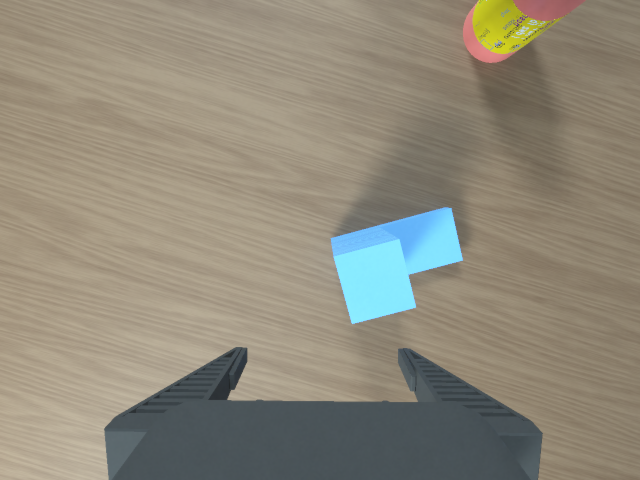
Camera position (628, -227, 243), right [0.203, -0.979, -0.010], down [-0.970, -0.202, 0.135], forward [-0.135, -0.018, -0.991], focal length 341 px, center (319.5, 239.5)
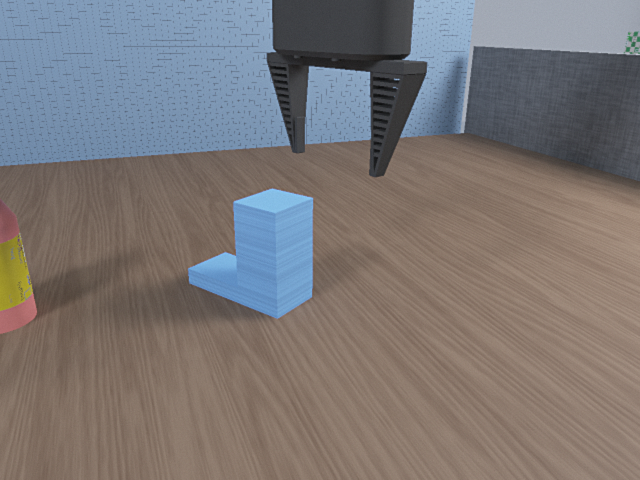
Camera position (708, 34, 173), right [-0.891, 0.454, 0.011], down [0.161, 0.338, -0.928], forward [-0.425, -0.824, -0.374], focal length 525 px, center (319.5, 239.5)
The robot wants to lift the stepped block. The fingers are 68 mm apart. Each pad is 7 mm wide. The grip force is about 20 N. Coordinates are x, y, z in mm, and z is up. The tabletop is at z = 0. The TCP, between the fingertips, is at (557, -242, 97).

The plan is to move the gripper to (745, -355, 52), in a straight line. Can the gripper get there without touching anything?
No

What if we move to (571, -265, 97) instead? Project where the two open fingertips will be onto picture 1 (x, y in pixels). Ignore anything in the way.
(304, 333) and (456, 335)

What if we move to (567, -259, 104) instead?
(288, 348) and (446, 350)

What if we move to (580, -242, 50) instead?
(272, 279) and (389, 280)

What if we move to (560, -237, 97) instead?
(239, 345) and (390, 346)

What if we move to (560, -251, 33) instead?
(284, 305) and (391, 306)

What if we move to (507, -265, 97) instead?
(277, 461) and (420, 463)

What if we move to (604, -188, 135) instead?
(82, 240) and (293, 241)

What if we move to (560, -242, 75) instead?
(258, 328) and (389, 329)
